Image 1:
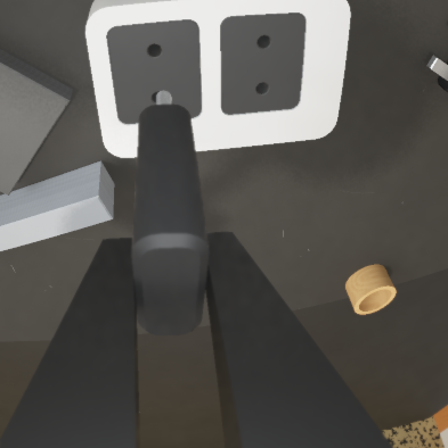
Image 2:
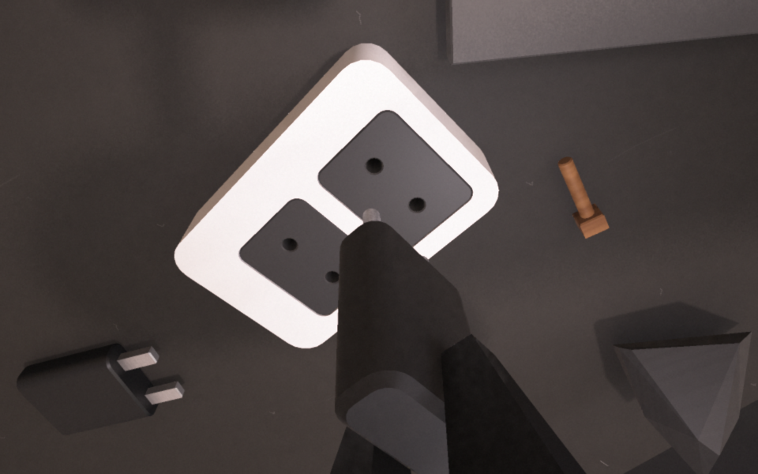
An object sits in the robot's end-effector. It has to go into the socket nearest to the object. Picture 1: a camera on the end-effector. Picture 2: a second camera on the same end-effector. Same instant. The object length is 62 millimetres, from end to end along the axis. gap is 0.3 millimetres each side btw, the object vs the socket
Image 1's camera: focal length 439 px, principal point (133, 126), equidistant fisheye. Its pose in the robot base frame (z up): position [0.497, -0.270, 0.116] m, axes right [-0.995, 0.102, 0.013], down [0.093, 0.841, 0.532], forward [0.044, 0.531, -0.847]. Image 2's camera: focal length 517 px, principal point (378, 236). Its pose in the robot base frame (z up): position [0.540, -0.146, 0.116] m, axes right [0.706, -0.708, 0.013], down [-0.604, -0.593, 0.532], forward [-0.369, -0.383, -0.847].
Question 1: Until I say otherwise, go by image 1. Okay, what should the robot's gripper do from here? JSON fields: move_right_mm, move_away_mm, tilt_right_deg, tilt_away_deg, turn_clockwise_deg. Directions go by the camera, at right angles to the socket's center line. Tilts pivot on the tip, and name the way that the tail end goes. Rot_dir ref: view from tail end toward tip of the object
{"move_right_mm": -0.2, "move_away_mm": -1.3, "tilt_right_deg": 3, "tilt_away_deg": 0, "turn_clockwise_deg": -3}

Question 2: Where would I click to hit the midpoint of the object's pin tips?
(164, 124)

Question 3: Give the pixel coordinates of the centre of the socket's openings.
(156, 75)

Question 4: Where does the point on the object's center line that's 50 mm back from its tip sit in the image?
(169, 250)

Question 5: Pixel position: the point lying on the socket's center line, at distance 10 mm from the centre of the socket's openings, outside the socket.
(158, 87)

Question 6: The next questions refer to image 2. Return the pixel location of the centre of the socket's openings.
(396, 186)

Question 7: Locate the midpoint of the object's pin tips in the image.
(396, 239)

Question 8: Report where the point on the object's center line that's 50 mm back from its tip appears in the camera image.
(419, 386)

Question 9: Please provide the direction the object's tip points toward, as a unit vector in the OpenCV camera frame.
[-0.05, -0.50, 0.86]

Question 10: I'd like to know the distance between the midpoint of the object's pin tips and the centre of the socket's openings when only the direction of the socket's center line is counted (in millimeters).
31.5 mm

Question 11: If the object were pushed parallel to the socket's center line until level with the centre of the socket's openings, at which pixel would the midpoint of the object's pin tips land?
(392, 184)

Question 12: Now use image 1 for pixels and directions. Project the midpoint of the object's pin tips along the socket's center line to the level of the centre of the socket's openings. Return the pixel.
(157, 78)
